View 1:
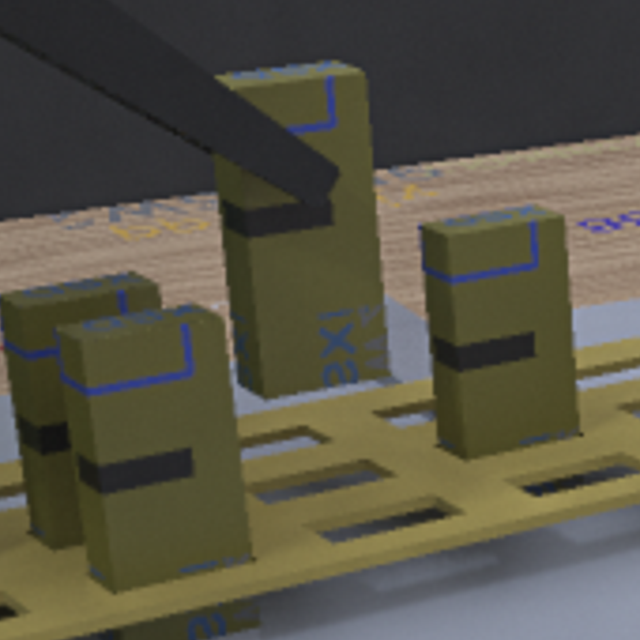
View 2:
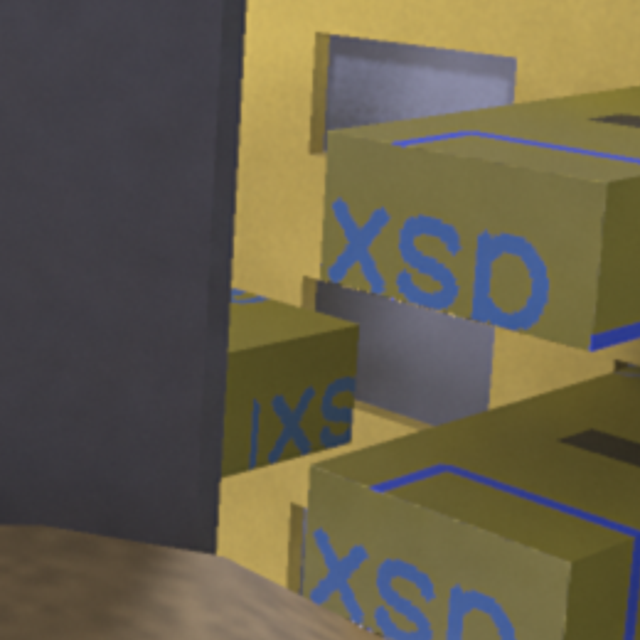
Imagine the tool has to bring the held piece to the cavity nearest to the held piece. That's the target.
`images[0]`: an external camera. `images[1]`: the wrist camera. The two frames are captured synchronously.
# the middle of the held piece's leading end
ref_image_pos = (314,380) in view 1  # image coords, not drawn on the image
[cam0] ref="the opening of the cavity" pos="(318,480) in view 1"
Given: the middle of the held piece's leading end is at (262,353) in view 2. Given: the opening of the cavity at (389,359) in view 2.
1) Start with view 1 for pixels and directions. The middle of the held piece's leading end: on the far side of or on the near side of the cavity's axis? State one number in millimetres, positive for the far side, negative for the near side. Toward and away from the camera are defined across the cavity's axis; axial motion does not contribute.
-4.3
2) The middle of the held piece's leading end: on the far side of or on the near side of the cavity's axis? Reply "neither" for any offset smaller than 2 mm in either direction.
near side
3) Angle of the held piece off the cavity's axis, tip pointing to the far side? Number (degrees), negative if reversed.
1
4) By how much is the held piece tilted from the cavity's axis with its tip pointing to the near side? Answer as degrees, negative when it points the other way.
-1
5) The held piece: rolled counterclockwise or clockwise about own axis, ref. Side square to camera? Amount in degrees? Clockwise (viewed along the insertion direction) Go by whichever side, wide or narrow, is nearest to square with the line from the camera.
24 degrees counterclockwise
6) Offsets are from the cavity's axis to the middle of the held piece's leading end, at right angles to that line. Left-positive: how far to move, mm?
1.2 mm
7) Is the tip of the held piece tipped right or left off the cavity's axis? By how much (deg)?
1 degree left
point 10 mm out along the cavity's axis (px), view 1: (312,427)
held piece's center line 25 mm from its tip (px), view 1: (301,241)
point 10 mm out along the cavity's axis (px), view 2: (324,377)
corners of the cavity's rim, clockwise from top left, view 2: (302,275), (495,326), (485,452), (296,388)
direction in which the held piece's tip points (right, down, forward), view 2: [0.79, -0.13, 0.59]
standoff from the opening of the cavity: 19.9 mm
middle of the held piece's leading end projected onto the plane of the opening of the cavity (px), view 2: (397,320)
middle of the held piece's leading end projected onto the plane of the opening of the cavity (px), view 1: (326,487)
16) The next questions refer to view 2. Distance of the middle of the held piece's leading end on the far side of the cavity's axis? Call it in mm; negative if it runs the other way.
-2.4
